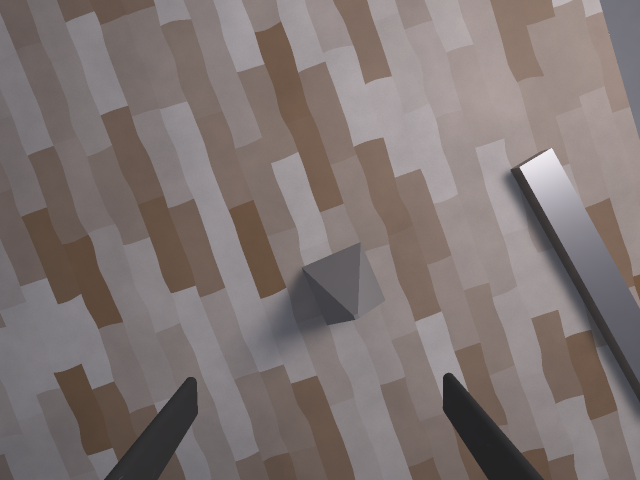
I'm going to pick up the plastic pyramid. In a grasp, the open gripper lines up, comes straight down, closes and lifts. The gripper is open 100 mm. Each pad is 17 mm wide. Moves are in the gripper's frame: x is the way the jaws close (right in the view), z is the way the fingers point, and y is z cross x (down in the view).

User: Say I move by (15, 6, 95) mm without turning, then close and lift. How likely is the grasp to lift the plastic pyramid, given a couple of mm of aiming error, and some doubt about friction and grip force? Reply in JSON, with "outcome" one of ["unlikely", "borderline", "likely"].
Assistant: {"outcome": "unlikely"}
